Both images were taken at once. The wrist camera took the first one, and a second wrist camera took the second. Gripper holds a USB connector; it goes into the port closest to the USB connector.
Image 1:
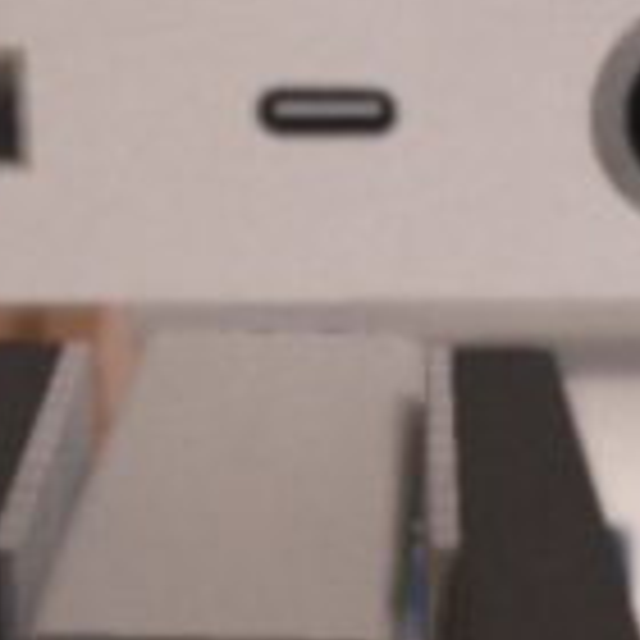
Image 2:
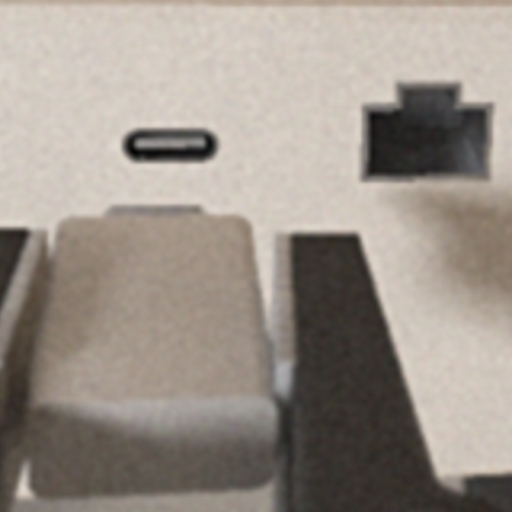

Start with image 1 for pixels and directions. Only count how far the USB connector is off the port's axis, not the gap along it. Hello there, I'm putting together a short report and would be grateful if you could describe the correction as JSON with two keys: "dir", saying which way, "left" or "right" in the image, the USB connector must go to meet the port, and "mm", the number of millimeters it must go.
{"dir": "left", "mm": 0.8}
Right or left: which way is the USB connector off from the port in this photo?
It's off to the right.
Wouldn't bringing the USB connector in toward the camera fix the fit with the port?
Yes
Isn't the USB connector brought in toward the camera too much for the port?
No
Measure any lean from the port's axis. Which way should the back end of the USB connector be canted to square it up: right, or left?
It should be canted right.
